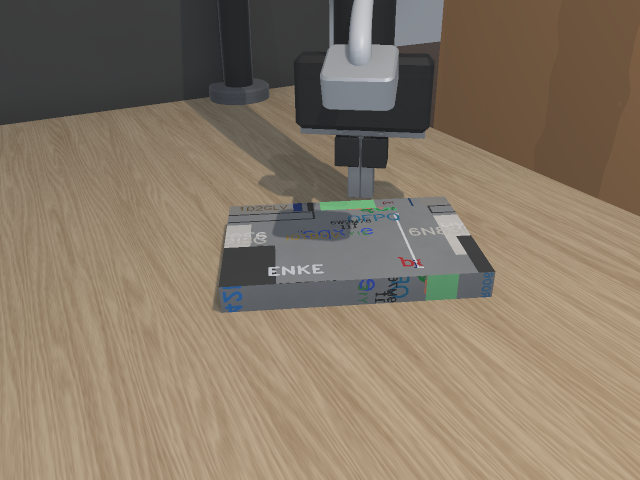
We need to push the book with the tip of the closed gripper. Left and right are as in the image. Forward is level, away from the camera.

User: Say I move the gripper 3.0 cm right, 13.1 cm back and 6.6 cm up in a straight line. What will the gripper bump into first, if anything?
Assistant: Nothing
